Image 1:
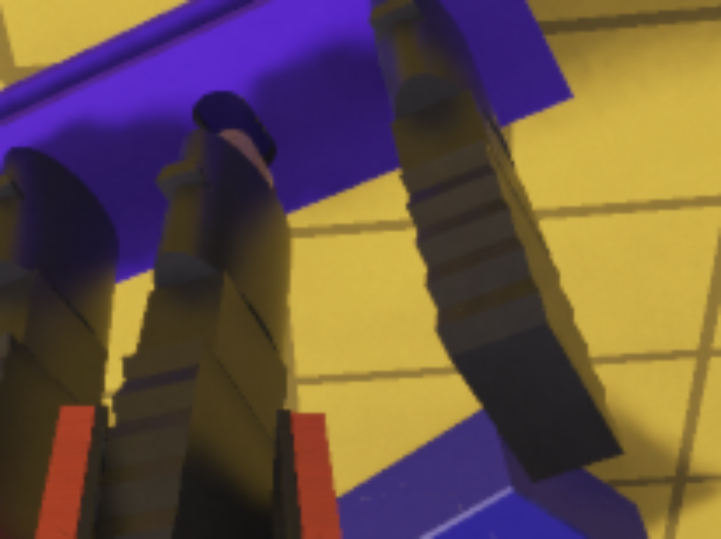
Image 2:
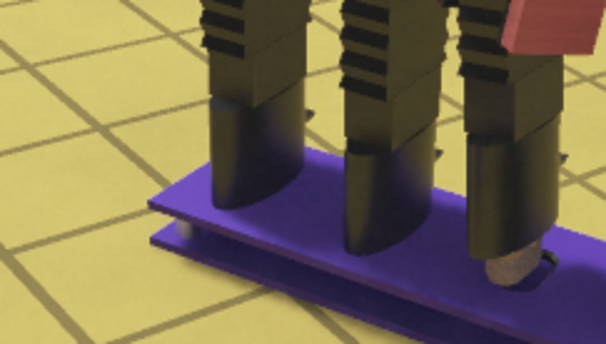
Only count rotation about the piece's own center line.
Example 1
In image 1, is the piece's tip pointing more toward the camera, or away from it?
away

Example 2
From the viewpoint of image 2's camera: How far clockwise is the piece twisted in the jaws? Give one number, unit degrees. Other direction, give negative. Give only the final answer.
-28

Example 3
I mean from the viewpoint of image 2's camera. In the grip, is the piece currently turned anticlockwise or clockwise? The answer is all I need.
anticlockwise

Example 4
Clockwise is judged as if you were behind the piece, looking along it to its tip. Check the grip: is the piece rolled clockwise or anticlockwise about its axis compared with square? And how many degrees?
anticlockwise, 28°
